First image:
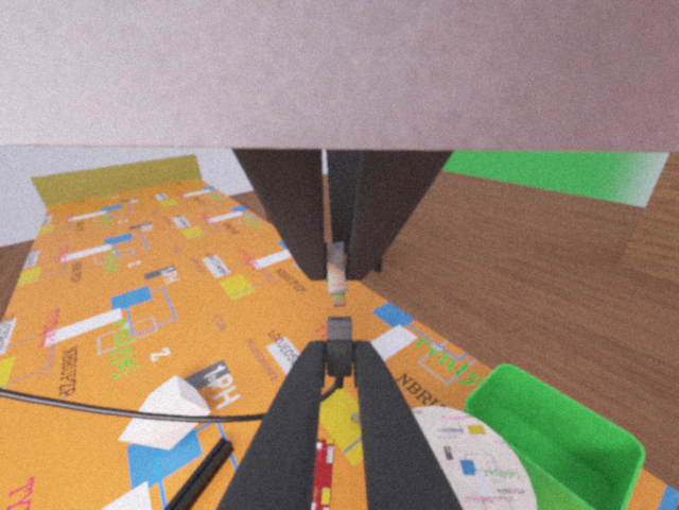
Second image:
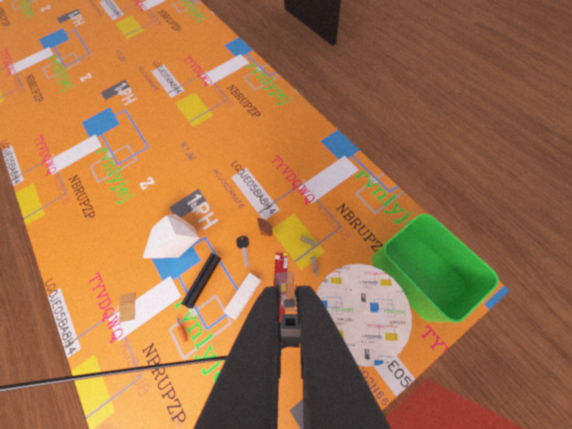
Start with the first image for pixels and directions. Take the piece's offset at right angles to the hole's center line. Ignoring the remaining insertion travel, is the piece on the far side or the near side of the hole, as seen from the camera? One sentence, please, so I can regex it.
It is on the far side.

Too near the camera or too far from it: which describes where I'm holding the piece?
Too far from it.

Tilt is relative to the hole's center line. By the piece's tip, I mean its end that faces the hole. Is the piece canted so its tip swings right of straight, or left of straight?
Right

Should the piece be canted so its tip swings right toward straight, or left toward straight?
Left

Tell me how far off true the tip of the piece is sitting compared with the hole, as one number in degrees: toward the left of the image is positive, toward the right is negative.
-5°
